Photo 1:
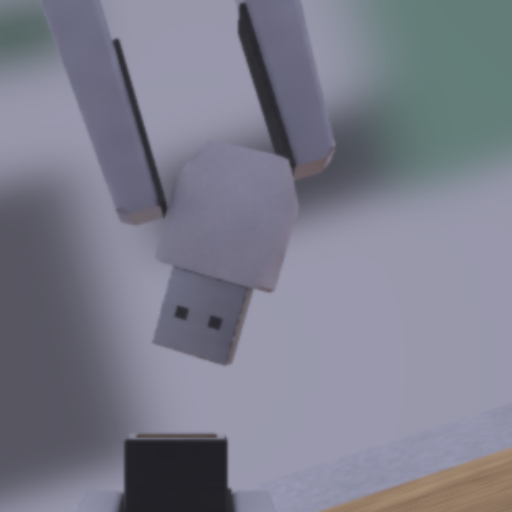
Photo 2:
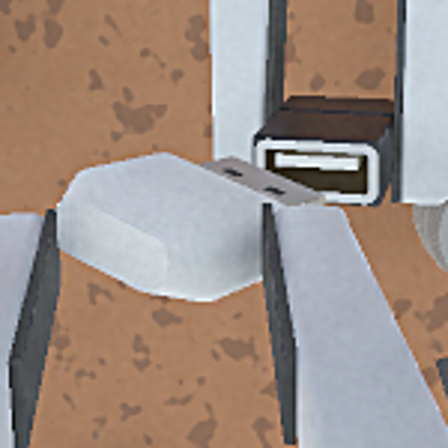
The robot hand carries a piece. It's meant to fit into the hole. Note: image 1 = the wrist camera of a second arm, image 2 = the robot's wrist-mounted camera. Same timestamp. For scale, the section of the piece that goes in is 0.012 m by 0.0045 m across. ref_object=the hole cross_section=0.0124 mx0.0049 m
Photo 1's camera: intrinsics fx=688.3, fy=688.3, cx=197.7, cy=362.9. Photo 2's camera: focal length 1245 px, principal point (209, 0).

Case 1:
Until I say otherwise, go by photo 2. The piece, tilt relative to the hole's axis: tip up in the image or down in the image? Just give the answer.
down
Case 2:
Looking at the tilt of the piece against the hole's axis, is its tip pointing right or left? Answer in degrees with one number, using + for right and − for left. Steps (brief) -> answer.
Tip at (273, 194)
30 mm back along its center line: (113, 243)
If it were straight, that would be at (199, 296)
The difference has a component of 90.1 px left
At about 11.15 px/mm, that's 90.1 / 11.15 = 8.1 mm
Its tail end leans asin(8.1 / 30) = 16° that way, so its tip points right
Final answer: 16
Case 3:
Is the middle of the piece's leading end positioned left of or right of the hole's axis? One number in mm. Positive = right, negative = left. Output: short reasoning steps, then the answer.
Tip at (273, 194), hole at (315, 171)
Gap along the axis ≈ 12.6 mm
Pushed straight in, it lands at (295, 163)
Its miss has a component of 20.0 px left
Scale that way ≈ 8.42 px/mm
Offset = 20.0 / 8.42 = 2.4 mm
Final answer: -2.4
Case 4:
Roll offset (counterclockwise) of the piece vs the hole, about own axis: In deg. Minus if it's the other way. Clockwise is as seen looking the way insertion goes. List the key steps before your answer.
Across its tip, its midline runs from (267, 213) to (278, 174)
Matched to the hole, that would run from (272, 214) to (274, 173)
So it's rolled about 15° clockwise
Final answer: -15
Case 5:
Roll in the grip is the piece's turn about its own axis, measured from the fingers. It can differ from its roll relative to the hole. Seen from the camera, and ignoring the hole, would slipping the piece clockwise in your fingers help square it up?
No
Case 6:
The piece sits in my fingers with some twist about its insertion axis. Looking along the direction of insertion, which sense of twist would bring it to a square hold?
Counterclockwise
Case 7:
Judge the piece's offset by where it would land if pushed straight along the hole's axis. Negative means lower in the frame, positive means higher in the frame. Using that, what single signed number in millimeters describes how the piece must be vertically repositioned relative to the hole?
-0.8 mm
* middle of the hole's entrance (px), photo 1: (176, 436)
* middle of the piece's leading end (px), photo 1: (192, 353)
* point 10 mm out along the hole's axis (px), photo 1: (176, 370)
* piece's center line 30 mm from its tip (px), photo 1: (247, 156)
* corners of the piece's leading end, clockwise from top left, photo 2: (232, 154), (327, 195), (315, 234), (221, 192)
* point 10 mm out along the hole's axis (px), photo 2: (299, 196)
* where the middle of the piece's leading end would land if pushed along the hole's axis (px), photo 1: (192, 436)
